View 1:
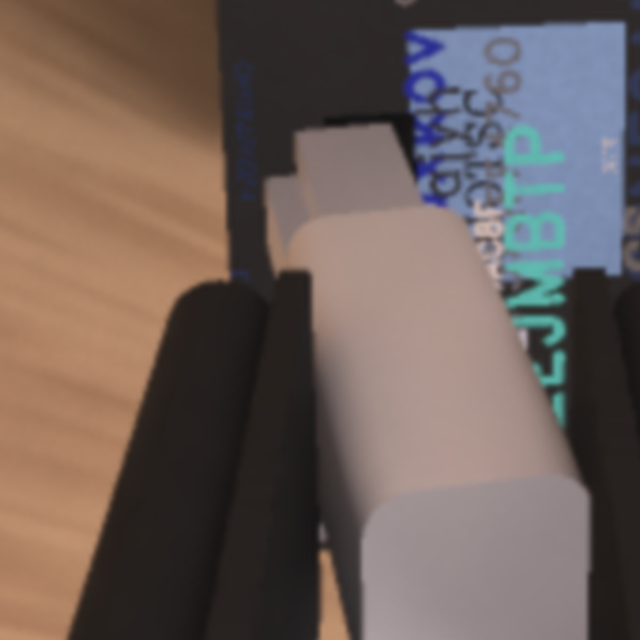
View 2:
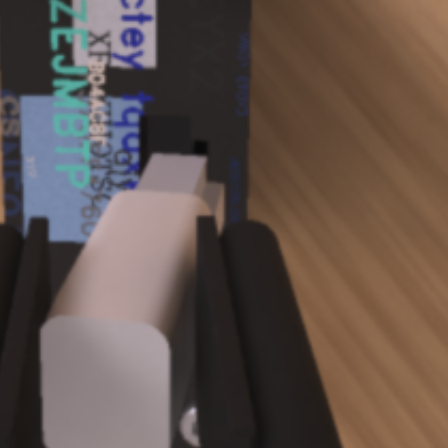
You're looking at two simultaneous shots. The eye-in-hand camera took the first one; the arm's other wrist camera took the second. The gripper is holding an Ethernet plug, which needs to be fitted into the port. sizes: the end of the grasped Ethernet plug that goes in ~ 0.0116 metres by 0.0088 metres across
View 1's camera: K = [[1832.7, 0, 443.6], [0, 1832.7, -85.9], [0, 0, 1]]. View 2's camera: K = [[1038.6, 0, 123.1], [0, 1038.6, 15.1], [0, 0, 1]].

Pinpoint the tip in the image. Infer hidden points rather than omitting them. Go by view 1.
[344, 202]
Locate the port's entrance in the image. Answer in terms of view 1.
[371, 188]
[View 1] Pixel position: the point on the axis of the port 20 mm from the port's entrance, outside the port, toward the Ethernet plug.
[390, 317]
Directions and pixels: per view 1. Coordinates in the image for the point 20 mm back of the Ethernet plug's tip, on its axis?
[393, 348]
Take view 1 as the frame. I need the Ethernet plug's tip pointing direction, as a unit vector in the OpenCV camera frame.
[-0.20, -0.29, 0.94]
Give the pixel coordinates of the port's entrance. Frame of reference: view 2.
[164, 158]
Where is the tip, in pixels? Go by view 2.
[179, 198]
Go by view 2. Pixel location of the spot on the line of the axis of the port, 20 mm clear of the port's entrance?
[154, 222]
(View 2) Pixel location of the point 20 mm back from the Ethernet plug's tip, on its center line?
[152, 268]
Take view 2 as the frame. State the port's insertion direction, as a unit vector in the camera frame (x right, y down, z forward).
[0.10, -0.23, 0.97]
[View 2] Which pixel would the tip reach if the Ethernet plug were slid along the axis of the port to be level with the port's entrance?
[182, 176]
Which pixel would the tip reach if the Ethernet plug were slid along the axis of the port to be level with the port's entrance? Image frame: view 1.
[339, 159]
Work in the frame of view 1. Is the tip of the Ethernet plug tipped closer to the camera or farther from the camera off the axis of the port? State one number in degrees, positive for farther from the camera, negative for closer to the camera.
-2
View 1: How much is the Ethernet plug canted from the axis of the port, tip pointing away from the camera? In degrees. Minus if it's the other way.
-2
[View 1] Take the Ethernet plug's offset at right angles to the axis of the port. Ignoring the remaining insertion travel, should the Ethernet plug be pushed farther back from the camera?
Yes.
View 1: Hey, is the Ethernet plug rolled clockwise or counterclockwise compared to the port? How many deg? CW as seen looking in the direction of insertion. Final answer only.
0°
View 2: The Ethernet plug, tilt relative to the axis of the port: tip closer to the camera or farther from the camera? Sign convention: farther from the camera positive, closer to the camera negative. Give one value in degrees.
1
